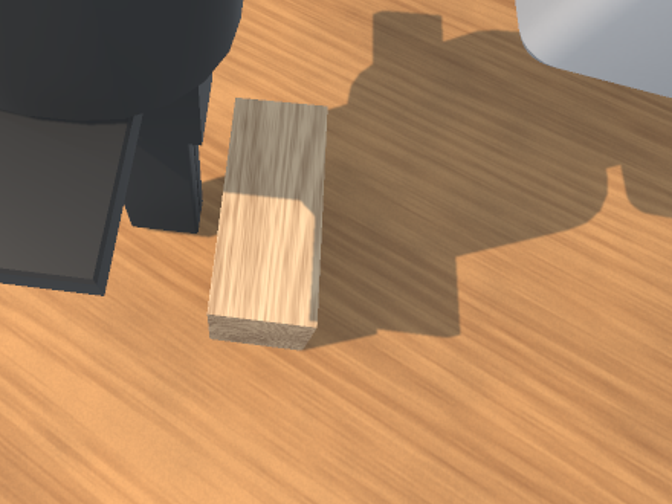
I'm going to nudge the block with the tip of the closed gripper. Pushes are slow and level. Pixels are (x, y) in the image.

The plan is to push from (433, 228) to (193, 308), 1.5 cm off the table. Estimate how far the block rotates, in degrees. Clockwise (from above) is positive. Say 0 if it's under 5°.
50
